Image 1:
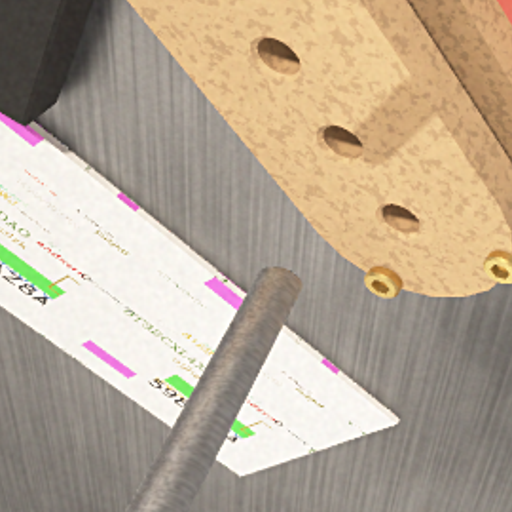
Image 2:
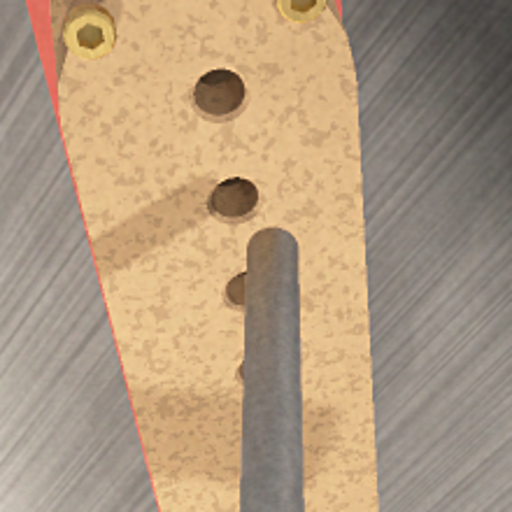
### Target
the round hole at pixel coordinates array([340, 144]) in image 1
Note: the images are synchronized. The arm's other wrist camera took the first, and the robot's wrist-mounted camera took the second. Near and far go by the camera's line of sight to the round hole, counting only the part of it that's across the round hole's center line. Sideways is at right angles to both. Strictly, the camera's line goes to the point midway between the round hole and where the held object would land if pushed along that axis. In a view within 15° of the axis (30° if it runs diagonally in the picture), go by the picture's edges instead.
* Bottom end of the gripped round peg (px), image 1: [281, 278]
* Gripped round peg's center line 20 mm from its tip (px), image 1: [213, 406]
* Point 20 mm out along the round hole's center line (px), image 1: [253, 242]
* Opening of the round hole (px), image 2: [235, 200]
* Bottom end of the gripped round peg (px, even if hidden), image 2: [272, 246]
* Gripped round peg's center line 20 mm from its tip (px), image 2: [272, 362]
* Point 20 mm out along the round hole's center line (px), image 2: [260, 310]
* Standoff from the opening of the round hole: 0.0187 m
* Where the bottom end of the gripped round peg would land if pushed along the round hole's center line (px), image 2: [248, 145]
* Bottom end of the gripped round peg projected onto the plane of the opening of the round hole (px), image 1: [358, 187]
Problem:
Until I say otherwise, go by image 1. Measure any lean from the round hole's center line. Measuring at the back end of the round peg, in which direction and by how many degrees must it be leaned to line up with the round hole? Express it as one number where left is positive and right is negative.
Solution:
+10°
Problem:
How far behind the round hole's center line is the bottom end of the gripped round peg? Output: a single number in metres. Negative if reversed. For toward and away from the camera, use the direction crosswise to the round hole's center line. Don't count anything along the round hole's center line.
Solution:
0.0055
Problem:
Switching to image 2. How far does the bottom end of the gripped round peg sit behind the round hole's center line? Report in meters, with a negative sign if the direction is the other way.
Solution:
-0.0072
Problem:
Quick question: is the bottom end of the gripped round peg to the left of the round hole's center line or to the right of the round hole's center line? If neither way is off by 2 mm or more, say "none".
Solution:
Right
